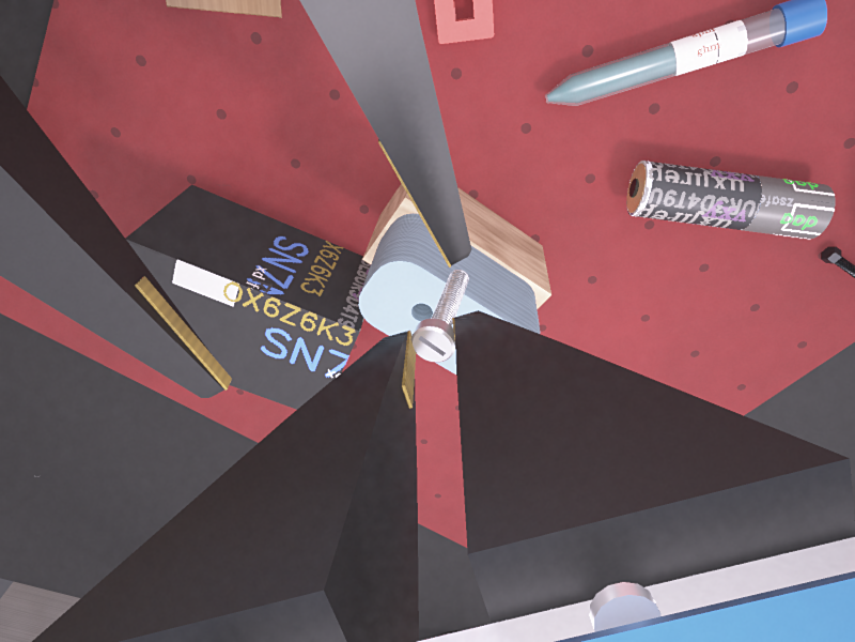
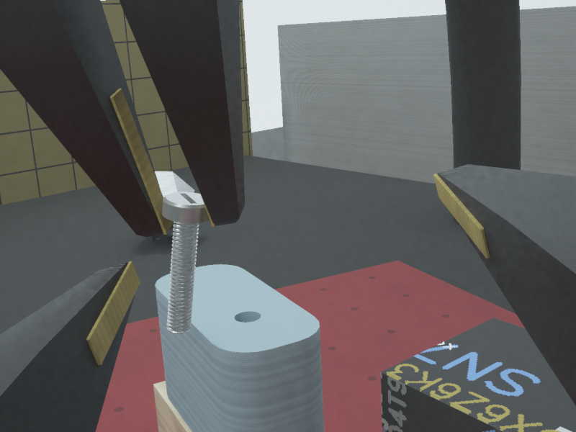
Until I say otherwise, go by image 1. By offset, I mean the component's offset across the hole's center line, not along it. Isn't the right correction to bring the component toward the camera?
No

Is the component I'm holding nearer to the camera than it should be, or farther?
It's nearer than it should be.

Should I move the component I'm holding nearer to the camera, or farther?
I should move it farther.

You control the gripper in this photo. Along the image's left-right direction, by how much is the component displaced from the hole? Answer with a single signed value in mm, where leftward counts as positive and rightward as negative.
-10.0 mm

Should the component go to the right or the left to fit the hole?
It should go to the left.

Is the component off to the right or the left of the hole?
It's off to the right.

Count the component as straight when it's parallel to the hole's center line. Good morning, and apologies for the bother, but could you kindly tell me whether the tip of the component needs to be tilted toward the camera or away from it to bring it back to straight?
Away

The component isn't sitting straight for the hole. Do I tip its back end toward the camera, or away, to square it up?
Toward

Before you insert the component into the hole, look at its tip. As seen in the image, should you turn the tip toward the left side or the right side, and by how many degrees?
The left side, 9 degrees

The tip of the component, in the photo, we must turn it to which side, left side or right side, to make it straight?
left
